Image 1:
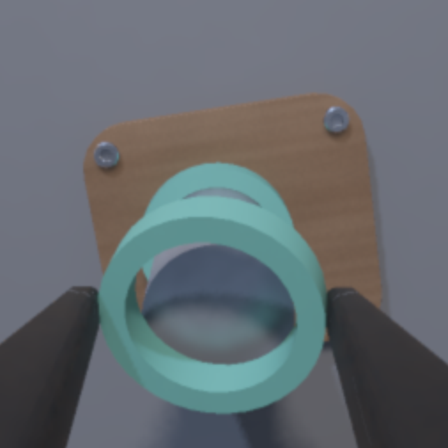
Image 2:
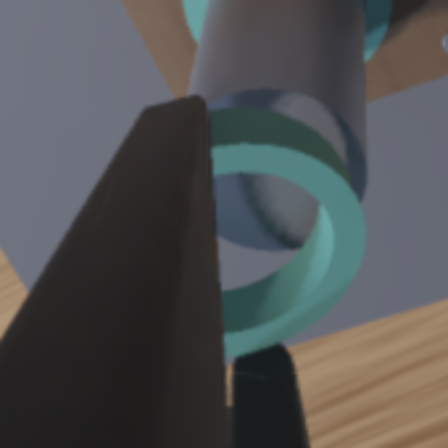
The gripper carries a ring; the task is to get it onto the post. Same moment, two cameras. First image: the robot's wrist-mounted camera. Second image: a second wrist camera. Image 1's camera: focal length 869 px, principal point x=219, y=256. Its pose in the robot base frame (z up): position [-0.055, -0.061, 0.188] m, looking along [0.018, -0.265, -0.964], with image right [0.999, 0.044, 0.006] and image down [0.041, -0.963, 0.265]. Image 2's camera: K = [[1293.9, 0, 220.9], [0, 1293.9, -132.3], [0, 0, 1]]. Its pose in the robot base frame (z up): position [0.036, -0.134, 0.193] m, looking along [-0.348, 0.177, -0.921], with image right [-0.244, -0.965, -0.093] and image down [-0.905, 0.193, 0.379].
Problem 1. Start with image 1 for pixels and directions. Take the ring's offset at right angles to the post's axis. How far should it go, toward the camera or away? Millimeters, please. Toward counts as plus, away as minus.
-5.7 mm
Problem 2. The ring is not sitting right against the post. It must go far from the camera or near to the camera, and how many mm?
Far from the camera, by 5.7 mm.
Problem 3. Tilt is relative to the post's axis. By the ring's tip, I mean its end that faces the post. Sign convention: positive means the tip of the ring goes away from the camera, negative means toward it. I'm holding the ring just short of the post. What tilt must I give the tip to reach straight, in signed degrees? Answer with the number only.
13
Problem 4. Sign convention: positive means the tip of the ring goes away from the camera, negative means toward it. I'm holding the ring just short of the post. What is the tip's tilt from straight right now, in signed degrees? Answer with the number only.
-13
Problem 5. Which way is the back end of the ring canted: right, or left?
It's canted left.
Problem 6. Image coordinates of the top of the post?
x=218, y=318
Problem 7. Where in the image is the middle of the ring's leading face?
x=217, y=295
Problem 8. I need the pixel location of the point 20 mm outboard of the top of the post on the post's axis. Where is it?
x=218, y=370
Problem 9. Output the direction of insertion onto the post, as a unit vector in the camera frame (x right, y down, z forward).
[-0.01, -0.27, 0.96]
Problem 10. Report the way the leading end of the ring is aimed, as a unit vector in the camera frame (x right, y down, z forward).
[0.15, -0.47, 0.87]
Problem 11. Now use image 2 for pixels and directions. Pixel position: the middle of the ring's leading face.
x=219, y=215
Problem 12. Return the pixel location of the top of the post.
x=269, y=172
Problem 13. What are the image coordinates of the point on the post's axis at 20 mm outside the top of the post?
x=258, y=284
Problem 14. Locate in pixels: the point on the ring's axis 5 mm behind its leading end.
x=227, y=245
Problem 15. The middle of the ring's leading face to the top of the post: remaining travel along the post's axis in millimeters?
6.3 mm
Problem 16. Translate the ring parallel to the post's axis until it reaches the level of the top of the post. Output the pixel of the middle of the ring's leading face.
x=224, y=182
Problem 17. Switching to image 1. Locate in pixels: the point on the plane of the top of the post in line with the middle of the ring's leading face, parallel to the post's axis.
x=216, y=282
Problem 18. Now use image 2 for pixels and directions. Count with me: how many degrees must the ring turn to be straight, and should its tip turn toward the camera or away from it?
3 degrees, away from the camera.
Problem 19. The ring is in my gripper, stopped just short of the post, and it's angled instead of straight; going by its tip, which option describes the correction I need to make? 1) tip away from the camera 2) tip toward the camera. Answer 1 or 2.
1
